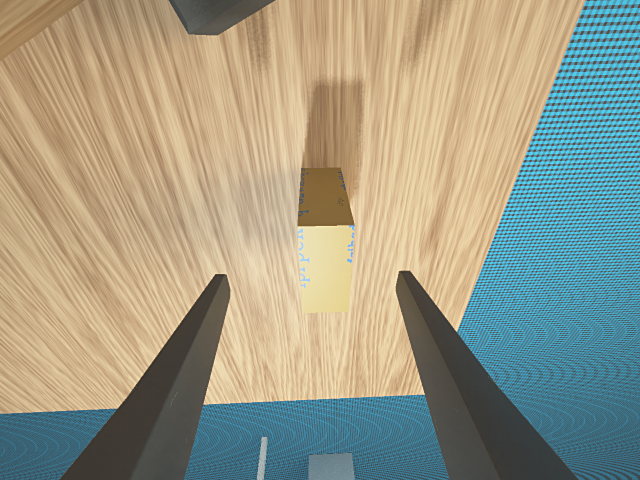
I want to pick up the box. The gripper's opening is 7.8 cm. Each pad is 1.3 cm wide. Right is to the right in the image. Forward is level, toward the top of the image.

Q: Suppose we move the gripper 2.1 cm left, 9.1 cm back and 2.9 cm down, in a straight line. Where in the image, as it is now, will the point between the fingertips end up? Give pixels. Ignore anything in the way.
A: [286, 346]

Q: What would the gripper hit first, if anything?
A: Nothing

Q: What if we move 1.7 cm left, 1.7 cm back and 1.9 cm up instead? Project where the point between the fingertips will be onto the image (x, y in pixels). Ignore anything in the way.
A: [275, 340]

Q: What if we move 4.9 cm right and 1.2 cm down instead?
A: [410, 262]

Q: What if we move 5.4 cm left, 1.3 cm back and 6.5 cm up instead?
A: [135, 466]

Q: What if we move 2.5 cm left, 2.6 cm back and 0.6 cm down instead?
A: [267, 310]
